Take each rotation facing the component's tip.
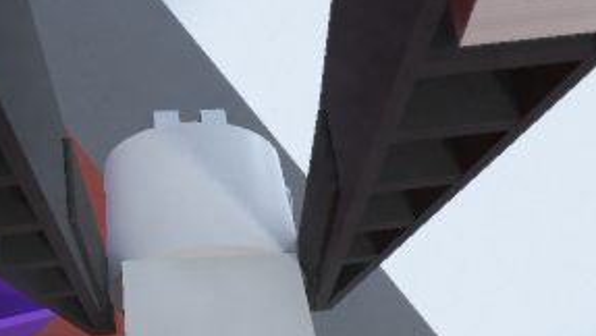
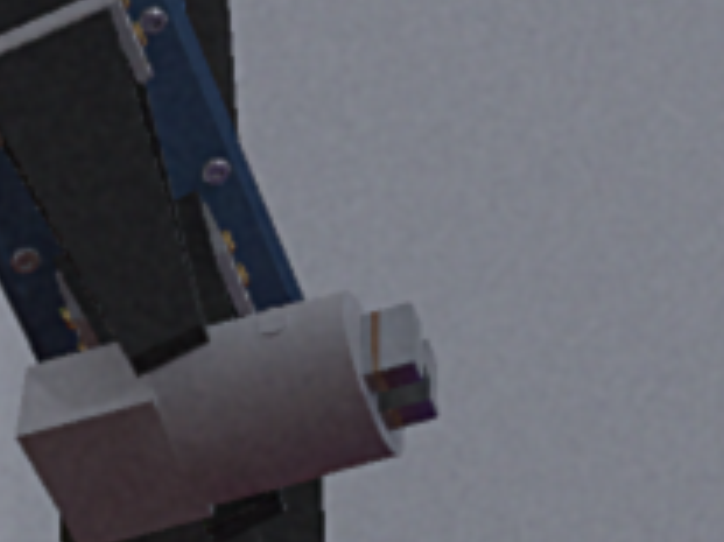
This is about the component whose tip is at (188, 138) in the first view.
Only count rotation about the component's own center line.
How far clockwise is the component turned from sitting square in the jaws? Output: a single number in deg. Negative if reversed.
-5.1
